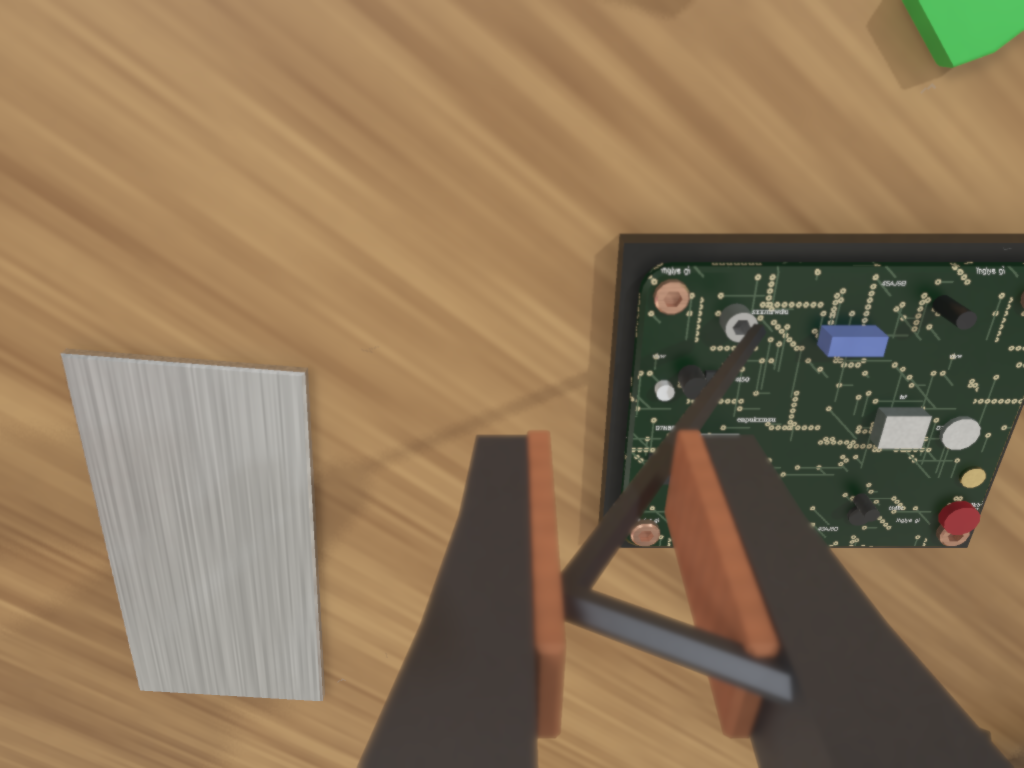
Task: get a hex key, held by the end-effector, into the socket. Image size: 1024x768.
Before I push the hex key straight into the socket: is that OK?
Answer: Not yet. Swing the hex key's rear end 29° right and 6° down in the image, pivoting on its leading end. Shift the hex key 1 mm left and 2 mm down in the image. Then guide it straight in.

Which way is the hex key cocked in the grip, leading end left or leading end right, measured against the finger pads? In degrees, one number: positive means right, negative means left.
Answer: 29
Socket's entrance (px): [741, 327]
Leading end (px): [757, 330]
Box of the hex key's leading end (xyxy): [749, 323, 766, 338]
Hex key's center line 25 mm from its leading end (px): [725, 374]
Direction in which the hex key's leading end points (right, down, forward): [0.48, -0.32, 0.82]
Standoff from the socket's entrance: 7 mm
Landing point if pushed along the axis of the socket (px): [746, 316]
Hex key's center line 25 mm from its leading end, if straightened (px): [810, 400]
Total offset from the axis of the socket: 2 mm
